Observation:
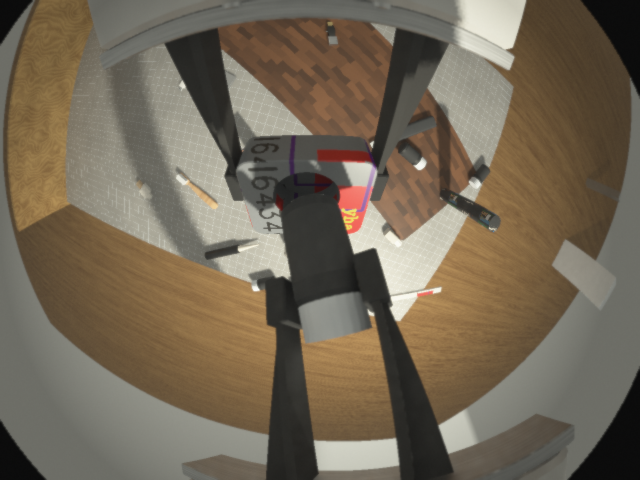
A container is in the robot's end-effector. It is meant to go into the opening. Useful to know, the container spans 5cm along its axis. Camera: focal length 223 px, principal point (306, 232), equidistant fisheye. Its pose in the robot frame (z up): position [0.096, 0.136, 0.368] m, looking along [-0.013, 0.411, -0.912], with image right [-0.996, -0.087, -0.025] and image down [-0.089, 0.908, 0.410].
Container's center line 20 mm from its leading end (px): (320, 254)
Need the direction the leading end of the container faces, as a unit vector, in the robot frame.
[0.27, -0.59, -0.76]
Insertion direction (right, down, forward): [0.00, -0.82, 0.57]
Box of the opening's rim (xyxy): [272, 172, 340, 218]
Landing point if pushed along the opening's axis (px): (308, 204)
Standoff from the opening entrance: 0.24 cm
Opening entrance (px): (306, 198)
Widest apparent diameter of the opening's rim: 68 px
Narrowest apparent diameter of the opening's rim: 47 px
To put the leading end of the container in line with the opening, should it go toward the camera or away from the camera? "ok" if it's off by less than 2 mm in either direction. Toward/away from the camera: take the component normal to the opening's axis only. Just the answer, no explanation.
Toward
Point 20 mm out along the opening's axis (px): (306, 240)
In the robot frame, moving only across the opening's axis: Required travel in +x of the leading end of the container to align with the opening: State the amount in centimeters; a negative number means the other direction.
+0.12
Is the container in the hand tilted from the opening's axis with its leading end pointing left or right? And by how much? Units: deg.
Left, 11 deg
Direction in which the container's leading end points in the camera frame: [-0.19, -0.87, 0.45]
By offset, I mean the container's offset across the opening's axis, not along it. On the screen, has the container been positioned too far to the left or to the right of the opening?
It has been positioned too far to the right.
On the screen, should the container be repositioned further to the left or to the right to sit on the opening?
It should be repositioned further to the left.
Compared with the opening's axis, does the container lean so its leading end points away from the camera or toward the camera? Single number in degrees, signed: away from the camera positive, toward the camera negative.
-8
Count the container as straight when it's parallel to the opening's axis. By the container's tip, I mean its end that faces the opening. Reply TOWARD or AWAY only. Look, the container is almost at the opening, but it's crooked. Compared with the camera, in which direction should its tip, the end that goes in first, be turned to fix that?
AWAY
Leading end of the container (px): (309, 208)
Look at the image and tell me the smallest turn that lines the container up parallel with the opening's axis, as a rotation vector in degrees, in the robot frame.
[7, 10, -6]
